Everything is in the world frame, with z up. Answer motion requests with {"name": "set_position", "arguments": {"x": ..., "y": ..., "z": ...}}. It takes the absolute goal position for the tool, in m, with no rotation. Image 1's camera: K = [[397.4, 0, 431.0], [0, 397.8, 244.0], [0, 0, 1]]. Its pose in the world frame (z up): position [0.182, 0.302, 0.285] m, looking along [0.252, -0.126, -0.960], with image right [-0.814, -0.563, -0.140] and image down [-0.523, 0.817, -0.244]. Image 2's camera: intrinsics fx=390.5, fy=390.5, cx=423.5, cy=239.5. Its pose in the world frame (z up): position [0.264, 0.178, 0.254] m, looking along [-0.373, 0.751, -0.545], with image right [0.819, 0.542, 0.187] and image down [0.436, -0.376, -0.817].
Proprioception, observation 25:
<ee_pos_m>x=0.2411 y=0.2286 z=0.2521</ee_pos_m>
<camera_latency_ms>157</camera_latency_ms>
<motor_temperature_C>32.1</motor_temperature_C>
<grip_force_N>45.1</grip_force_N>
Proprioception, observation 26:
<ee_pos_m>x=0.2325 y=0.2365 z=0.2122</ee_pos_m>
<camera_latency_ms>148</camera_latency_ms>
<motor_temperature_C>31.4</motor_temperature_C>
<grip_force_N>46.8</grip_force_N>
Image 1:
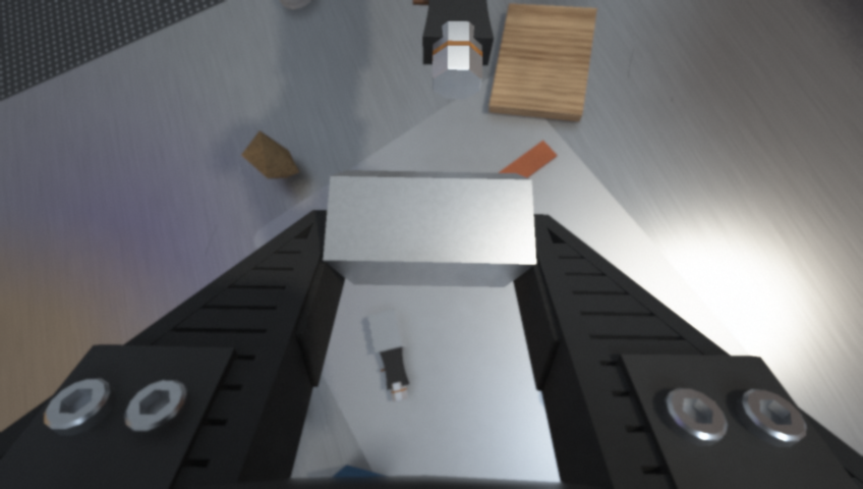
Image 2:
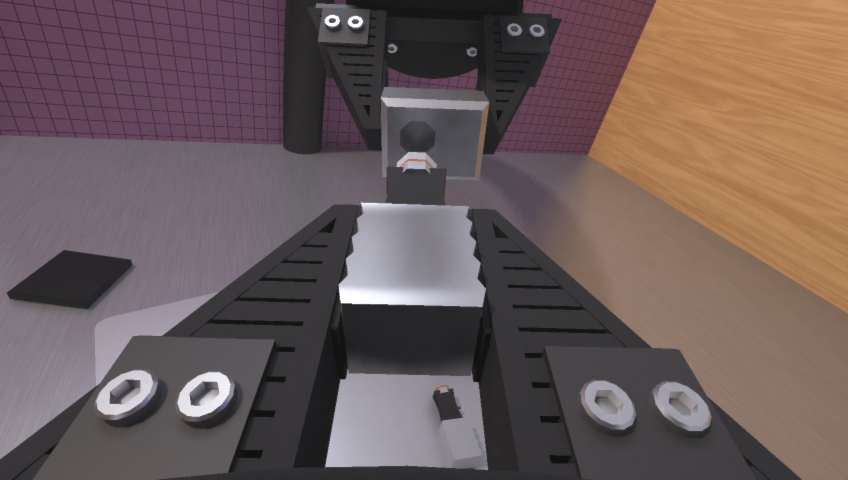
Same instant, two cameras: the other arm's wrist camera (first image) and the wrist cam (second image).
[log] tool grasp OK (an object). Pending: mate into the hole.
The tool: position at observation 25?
x=0.2411 y=0.2286 z=0.2521

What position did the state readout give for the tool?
x=0.2325 y=0.2365 z=0.2122
